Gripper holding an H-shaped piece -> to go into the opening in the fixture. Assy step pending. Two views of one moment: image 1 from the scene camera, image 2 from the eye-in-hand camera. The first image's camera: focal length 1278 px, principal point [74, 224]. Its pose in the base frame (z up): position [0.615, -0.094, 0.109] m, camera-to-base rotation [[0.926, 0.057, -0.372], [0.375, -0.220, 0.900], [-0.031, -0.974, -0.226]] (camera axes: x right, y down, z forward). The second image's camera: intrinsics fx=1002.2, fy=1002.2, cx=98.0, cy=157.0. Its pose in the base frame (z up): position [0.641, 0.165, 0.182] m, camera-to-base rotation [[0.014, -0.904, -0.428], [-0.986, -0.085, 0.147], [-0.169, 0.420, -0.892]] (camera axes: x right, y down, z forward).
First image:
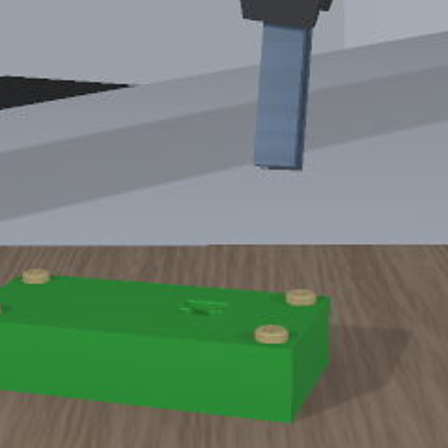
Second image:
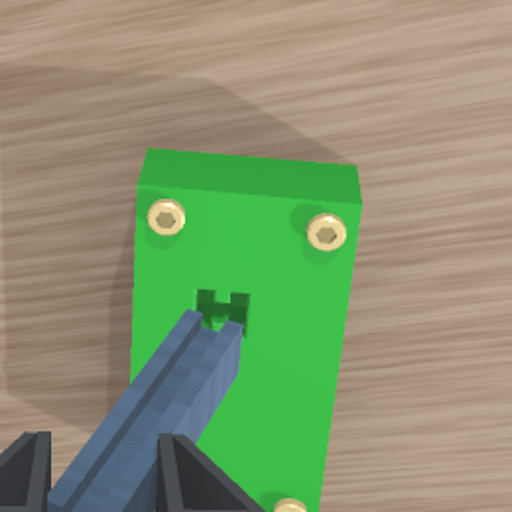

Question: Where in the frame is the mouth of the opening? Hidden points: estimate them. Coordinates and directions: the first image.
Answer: [202, 307]

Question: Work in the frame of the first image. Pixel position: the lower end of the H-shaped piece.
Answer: [277, 167]

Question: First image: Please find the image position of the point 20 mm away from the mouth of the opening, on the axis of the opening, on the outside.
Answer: [201, 219]

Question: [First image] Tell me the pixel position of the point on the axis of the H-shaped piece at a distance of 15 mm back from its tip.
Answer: [283, 97]

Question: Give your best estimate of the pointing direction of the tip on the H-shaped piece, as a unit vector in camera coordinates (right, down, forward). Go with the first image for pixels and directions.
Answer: [-0.08, 1.00, -0.04]

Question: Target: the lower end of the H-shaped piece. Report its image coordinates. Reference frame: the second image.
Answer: [212, 340]

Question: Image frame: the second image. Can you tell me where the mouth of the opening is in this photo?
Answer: [220, 314]

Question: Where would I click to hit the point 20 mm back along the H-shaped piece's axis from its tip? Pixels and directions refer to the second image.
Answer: [159, 420]

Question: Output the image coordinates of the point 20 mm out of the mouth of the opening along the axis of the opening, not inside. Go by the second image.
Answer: [213, 381]

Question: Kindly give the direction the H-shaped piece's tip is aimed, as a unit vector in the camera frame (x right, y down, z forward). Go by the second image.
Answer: [0.45, -0.38, 0.81]

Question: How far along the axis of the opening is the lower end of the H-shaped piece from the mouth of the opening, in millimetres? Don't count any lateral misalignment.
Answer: 32 mm

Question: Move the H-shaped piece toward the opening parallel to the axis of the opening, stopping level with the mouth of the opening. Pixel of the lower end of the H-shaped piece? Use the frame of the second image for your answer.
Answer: [225, 234]

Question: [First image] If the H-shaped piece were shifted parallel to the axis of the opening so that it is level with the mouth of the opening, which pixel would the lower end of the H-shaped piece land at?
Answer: [277, 313]

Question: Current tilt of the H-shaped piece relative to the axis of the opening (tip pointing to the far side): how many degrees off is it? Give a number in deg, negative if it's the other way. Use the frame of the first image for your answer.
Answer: -16.3

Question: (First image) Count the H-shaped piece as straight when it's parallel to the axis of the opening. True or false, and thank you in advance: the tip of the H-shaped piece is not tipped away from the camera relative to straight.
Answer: True

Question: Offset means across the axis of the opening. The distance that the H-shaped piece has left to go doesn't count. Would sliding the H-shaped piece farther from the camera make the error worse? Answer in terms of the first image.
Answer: No

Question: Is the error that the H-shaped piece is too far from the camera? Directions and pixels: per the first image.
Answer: No

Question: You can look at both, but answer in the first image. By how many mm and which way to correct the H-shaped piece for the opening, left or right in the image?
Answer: 16 mm left

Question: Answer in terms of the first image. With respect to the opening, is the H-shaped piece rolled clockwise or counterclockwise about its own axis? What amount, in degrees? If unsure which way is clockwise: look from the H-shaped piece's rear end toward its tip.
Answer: 0.0°
